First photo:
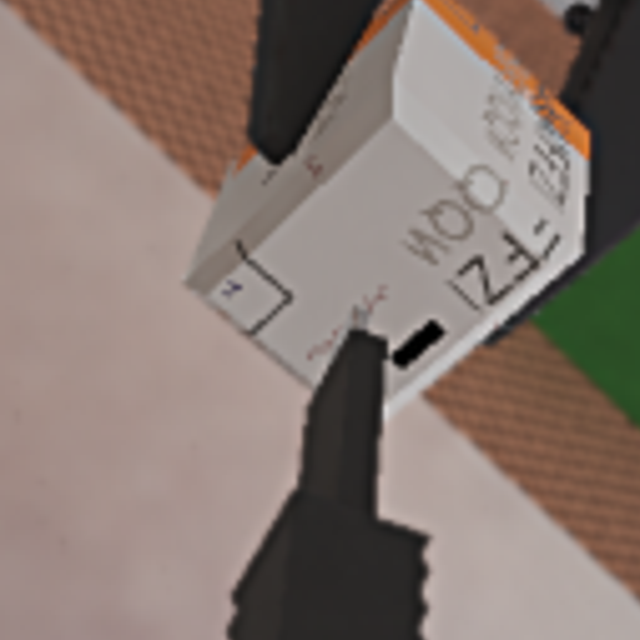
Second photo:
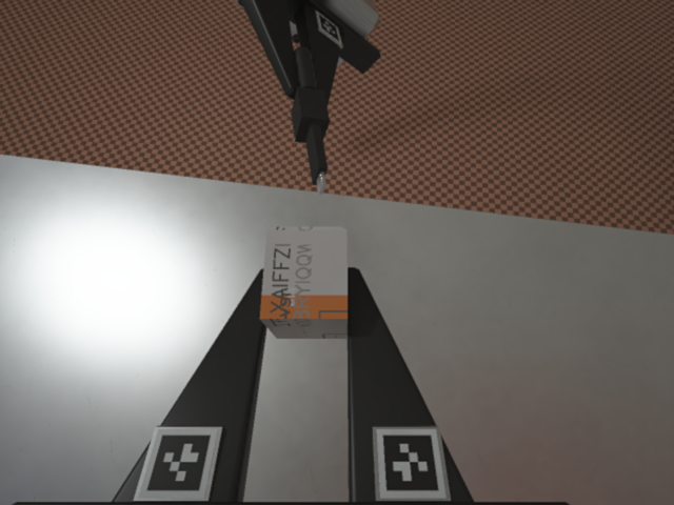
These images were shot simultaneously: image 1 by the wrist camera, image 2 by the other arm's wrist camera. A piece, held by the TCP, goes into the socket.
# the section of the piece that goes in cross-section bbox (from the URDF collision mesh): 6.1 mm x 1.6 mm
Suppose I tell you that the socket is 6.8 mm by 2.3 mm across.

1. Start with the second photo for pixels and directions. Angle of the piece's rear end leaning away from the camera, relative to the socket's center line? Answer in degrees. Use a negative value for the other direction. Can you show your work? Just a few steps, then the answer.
Tip at (322, 189)
50 mm back along its center line: (305, 95)
If it were straight, that would be at (324, 86)
The difference has a component of 8.6 px further from the camera
At about 1.79 px/mm, that's 8.6 / 1.79 = 4.8 mm
Its rear end leans asin(4.8 / 50) = 6° that way, so its tip points nearer to the camera
=> +6

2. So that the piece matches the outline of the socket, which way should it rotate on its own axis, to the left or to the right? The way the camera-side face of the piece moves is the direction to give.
left

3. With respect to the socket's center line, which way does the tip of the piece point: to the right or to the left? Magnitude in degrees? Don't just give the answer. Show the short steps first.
Tip at (322, 189)
50 mm back along its center line: (305, 95)
If it were straight, that would be at (324, 86)
The difference has a component of 18.4 px to the left
At about 2.37 px/mm, that's 18.4 / 2.37 = 7.8 mm
Its rear end leans asin(7.8 / 50) = 9° that way, so its tip points to the right
=> right, 9 degrees

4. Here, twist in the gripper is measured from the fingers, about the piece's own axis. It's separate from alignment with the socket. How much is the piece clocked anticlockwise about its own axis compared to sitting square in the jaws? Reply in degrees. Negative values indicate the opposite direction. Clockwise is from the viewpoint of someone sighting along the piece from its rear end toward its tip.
-25

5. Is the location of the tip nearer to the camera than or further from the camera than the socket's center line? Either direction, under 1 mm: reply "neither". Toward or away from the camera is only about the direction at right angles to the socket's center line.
nearer
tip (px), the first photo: (349, 330)
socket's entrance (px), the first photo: (417, 345)
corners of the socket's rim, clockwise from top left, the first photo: (386, 357), (431, 318), (448, 332), (402, 371)
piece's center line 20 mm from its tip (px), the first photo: (336, 484)
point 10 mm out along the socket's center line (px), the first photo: (407, 396)
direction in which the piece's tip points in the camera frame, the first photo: [0.01, -0.75, 0.67]
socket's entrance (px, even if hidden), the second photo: (289, 246)
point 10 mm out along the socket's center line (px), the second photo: (291, 222)
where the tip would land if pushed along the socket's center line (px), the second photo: (321, 238)
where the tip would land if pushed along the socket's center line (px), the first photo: (375, 228)

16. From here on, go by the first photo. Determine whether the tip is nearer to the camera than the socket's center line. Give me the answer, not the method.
yes
